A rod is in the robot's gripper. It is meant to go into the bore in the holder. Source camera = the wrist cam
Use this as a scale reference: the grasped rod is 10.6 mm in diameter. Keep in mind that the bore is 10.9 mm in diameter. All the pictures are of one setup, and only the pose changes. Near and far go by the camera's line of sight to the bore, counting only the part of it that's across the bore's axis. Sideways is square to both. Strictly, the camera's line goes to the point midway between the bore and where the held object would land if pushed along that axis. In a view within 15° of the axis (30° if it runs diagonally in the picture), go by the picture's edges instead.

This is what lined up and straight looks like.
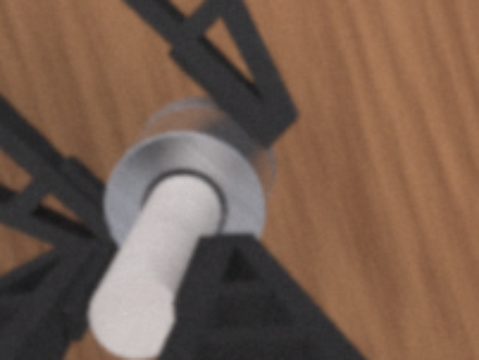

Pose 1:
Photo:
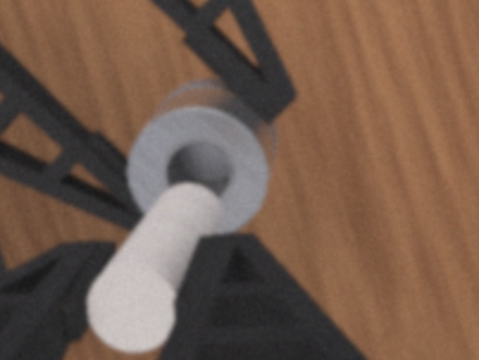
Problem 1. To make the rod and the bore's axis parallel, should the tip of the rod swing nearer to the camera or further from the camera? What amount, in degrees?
3° nearer
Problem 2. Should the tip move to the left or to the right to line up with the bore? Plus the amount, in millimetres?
1.6 mm left
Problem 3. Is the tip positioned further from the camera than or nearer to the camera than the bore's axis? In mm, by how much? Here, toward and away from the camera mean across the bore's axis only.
2.4 mm nearer
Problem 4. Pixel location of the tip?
x=189, y=218
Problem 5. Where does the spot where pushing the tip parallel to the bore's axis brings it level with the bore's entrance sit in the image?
x=211, y=167
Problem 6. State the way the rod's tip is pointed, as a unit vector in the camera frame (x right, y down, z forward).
[0.03, -0.18, 0.98]

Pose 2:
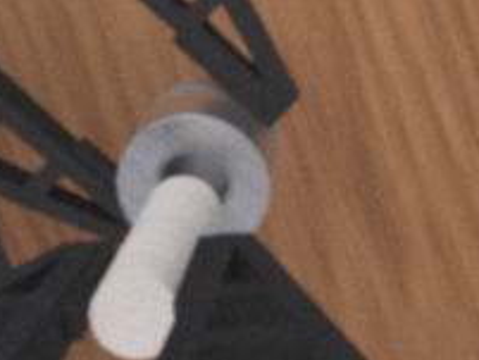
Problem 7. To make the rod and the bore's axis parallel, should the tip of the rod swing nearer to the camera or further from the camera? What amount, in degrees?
2° nearer
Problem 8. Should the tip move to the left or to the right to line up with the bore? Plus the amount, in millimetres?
0.1 mm left
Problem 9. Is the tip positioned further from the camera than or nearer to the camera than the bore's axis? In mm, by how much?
0.1 mm nearer
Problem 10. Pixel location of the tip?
x=184, y=210
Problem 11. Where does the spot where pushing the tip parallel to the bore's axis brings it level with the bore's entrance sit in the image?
x=193, y=187
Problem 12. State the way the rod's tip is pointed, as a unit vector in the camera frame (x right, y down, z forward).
[0.00, -0.24, 0.97]

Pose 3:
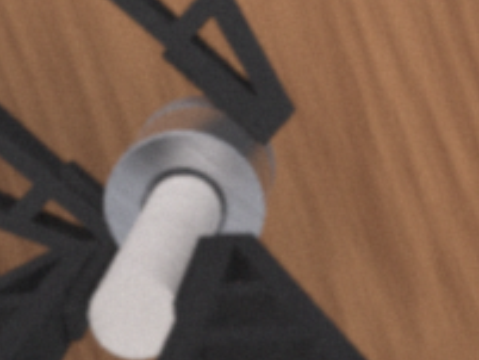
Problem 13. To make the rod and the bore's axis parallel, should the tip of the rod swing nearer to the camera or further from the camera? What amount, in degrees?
0°
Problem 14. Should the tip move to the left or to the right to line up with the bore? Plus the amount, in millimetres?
0.1 mm left
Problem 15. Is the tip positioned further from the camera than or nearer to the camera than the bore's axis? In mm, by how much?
0.1 mm nearer
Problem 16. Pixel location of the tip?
x=184, y=210
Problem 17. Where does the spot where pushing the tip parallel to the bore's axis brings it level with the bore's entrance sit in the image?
x=185, y=208
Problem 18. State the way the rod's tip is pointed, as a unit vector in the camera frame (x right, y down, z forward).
[0.00, -0.24, 0.97]

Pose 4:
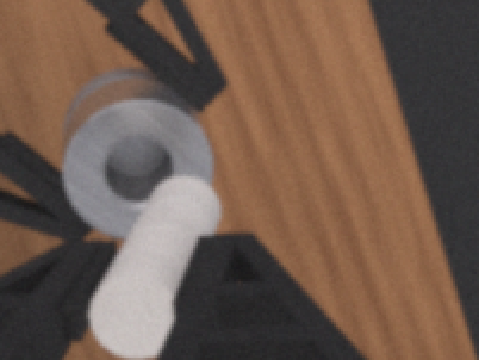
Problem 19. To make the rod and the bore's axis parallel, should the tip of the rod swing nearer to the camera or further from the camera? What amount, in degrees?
4° nearer
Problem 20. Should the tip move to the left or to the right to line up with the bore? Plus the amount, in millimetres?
5.2 mm left
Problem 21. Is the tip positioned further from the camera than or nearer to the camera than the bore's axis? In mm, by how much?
1.5 mm further
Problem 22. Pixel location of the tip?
x=184, y=210
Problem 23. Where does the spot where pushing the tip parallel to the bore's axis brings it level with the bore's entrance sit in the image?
x=174, y=173
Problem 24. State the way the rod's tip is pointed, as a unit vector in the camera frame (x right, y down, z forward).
[0.00, -0.24, 0.97]

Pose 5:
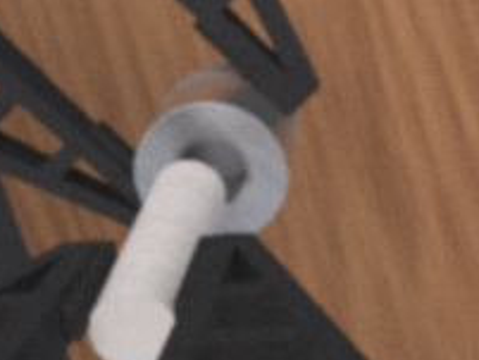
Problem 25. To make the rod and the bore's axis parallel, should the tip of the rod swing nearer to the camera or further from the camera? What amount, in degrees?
4° further
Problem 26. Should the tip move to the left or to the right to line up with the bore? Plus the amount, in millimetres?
1.9 mm right
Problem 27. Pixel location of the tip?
x=189, y=193
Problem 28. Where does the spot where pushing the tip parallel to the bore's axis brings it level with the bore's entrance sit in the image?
x=198, y=172
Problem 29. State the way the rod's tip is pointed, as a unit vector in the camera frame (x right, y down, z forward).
[0.04, -0.36, 0.93]

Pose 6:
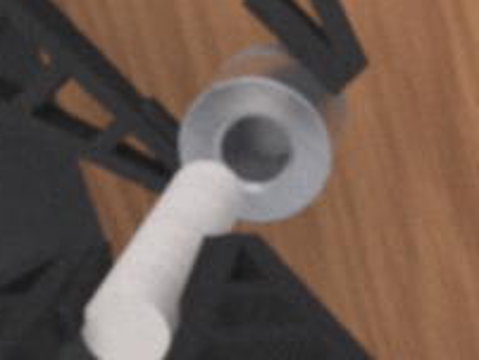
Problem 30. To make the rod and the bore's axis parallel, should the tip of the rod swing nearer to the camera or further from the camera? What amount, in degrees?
5° further
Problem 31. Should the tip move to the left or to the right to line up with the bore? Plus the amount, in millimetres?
2.7 mm right
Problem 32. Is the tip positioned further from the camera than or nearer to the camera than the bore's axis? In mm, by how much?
5.2 mm further
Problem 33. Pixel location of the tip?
x=208, y=193
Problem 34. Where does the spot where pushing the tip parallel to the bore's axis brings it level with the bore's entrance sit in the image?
x=222, y=170
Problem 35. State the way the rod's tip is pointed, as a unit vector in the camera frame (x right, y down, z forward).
[0.14, -0.36, 0.92]
